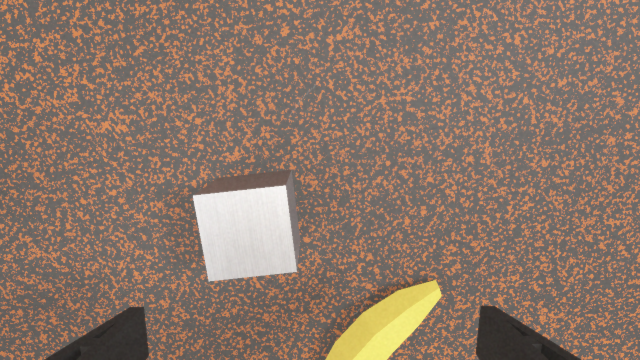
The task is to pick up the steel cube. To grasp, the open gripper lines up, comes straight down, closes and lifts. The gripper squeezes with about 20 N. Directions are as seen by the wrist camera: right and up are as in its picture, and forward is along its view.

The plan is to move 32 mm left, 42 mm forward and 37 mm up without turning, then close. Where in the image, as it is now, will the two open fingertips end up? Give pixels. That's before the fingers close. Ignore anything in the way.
(120, 206) and (364, 207)

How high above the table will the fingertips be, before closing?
19 mm

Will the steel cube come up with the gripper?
Yes.
